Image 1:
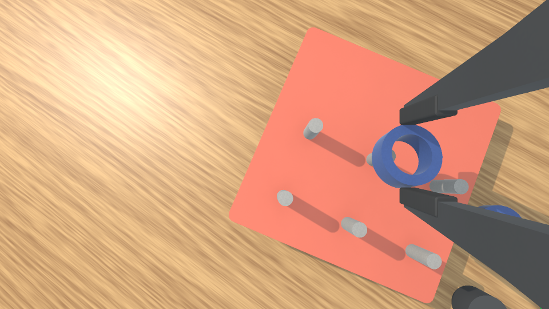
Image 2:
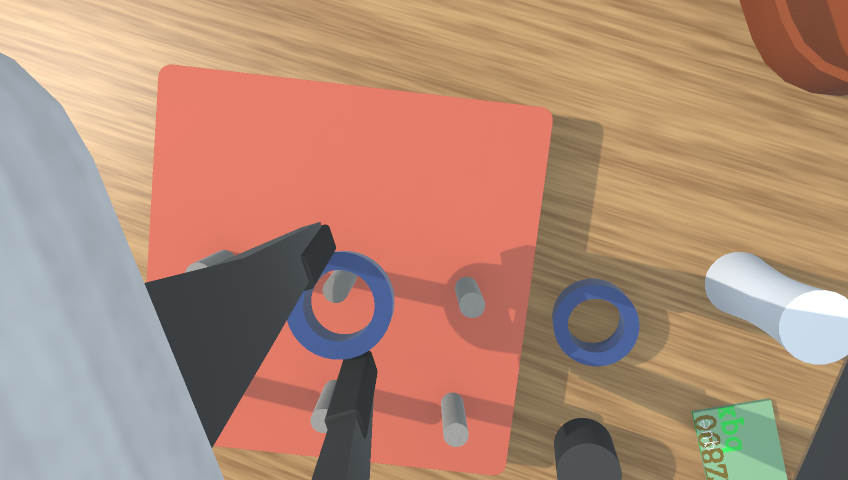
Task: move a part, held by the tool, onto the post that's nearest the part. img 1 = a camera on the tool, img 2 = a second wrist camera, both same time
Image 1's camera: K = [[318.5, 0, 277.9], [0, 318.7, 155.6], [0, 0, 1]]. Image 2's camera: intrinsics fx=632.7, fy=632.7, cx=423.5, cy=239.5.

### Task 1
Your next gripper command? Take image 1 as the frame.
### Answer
Swing the part's rear end 6° down in the image and 4° closer to the camera, pivoting on its leading end. Then slide it straight on.
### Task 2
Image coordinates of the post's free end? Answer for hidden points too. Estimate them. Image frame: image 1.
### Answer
(388, 155)
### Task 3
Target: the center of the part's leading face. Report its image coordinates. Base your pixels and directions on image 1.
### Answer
(399, 159)
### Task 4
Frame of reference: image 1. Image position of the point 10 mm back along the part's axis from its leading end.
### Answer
(410, 155)
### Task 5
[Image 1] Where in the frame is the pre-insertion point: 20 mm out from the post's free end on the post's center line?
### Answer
(406, 151)
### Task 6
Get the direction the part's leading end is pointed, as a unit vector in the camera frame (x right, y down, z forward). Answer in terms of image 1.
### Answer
[-0.07, 0.20, 0.98]
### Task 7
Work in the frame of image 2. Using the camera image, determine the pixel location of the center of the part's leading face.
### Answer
(344, 301)
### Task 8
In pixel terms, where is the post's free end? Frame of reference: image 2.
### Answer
(335, 290)
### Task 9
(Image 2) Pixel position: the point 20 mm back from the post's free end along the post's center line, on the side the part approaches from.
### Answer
(324, 307)
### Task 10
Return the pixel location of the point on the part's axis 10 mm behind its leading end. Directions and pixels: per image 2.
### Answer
(339, 305)
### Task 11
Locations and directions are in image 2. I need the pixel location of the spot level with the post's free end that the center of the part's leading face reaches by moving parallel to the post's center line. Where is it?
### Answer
(347, 295)
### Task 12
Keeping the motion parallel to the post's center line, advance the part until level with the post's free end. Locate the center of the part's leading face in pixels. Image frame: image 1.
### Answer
(394, 160)
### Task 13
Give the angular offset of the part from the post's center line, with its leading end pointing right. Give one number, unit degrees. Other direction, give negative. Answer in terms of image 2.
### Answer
0
